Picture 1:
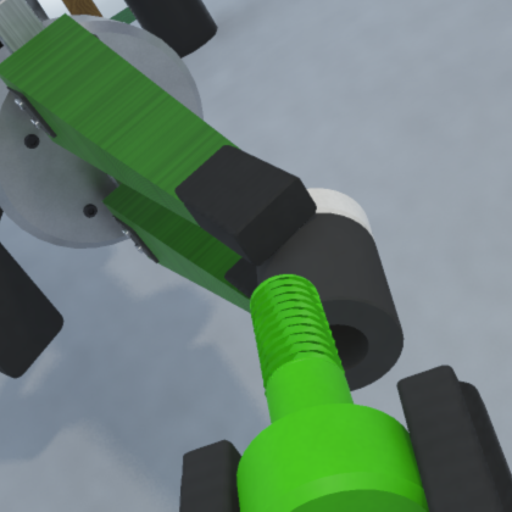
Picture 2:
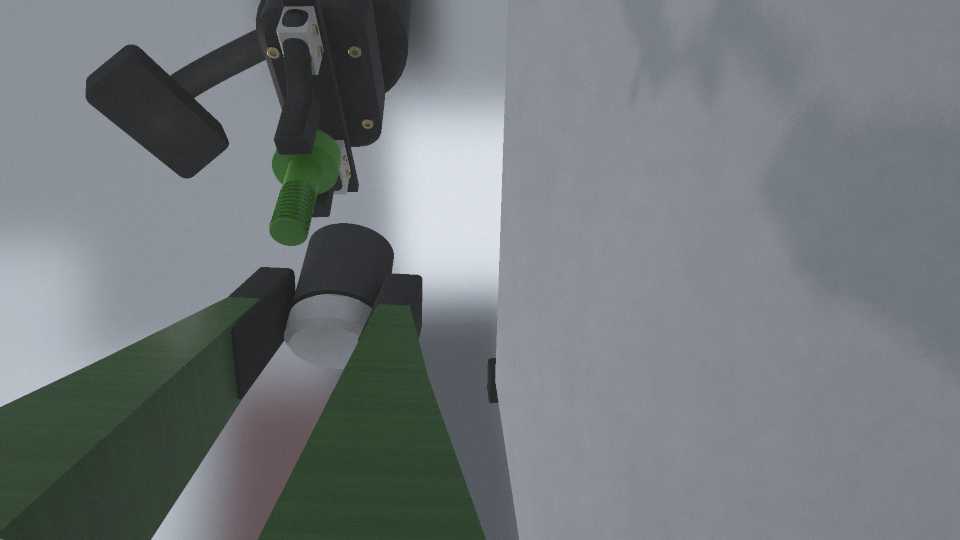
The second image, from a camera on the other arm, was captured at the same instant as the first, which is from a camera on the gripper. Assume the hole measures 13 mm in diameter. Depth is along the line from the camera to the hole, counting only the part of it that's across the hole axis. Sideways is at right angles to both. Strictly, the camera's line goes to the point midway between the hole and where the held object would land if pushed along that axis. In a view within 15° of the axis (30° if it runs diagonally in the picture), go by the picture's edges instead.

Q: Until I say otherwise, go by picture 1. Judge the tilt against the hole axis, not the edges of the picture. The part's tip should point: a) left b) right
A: b
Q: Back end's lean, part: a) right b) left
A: a
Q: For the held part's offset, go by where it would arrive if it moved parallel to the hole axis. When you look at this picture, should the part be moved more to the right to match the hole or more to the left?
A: right
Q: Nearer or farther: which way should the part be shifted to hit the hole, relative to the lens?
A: Farther
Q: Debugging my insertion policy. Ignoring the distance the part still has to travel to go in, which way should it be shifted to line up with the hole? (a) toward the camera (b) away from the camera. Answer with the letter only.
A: b
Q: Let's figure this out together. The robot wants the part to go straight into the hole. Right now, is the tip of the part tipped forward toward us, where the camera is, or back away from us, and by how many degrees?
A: Back away from us, 6 degrees.
